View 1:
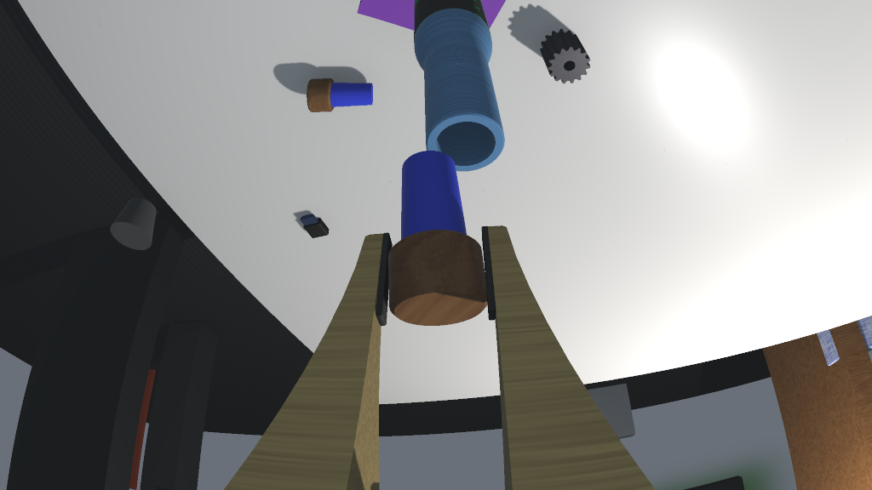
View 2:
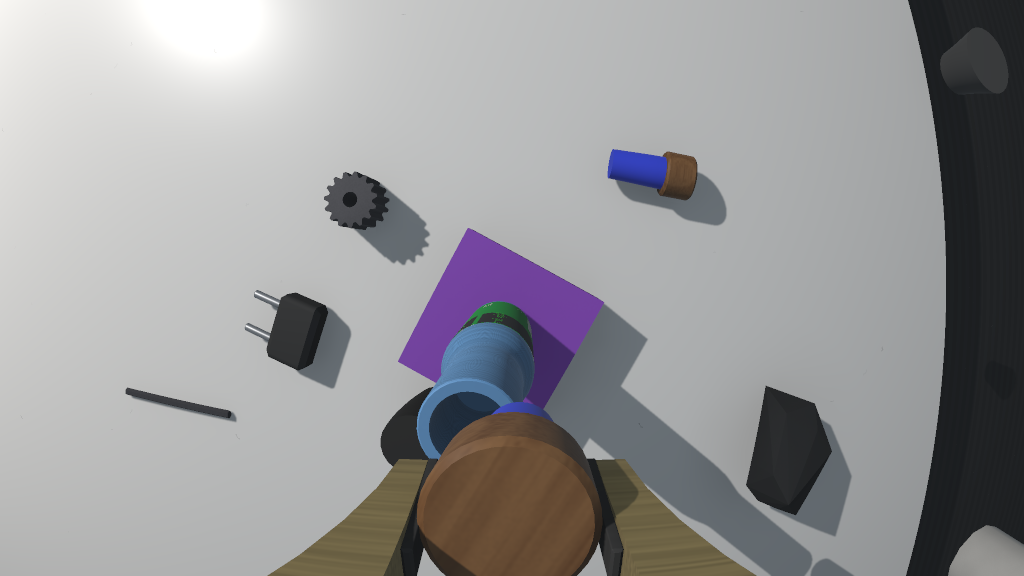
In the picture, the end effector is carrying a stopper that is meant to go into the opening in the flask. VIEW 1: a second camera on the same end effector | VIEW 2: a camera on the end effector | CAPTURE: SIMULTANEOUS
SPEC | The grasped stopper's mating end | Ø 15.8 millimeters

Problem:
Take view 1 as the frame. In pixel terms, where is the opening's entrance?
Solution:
[465, 144]
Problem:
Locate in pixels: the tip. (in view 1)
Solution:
[428, 168]
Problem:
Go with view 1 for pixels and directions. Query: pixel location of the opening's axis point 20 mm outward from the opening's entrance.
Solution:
[471, 198]
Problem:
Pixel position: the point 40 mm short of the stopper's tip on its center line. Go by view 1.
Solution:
[439, 307]
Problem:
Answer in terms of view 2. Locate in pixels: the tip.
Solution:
[520, 438]
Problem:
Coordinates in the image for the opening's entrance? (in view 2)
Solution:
[468, 430]
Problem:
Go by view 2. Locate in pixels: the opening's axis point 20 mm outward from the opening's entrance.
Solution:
[456, 469]
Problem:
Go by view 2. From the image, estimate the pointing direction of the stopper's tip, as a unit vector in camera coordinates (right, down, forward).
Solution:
[0.05, 0.02, 1.00]
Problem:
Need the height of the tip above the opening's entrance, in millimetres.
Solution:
7.0 mm
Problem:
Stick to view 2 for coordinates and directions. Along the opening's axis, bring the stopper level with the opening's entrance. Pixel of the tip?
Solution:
[520, 426]
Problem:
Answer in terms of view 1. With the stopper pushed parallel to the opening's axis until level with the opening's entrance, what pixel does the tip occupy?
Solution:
[428, 150]
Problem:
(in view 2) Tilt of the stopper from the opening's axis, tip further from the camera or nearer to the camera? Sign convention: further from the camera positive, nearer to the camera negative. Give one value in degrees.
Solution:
5
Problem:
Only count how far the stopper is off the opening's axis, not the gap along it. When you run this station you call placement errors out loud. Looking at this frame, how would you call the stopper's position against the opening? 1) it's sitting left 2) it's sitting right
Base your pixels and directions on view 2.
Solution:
2
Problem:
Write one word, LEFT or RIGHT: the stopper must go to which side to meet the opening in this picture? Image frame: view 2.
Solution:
LEFT
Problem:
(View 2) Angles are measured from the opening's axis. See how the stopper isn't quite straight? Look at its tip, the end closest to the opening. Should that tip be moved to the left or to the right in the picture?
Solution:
Left
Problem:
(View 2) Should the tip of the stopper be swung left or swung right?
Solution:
It should be swung left.
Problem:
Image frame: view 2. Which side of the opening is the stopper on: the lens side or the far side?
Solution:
the lens side
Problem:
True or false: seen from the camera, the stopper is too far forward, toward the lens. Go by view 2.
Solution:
True
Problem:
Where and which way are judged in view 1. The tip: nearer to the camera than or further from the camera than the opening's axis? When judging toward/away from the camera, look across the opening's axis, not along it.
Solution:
Further
